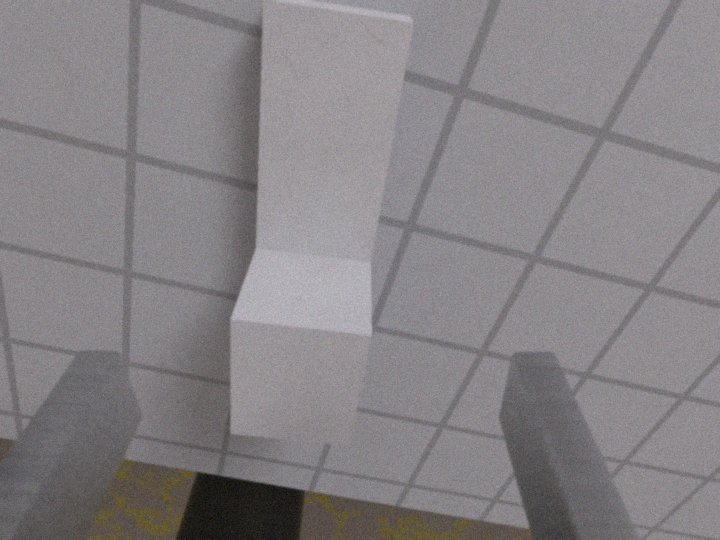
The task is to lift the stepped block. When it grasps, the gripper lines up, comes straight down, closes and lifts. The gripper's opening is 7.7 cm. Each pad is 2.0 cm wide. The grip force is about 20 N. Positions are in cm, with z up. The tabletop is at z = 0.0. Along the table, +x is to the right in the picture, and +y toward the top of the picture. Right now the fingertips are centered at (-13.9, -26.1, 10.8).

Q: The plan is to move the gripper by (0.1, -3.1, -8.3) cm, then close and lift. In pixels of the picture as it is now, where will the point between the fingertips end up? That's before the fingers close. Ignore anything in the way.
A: (342, 280)

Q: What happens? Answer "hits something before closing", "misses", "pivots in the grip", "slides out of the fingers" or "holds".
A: holds
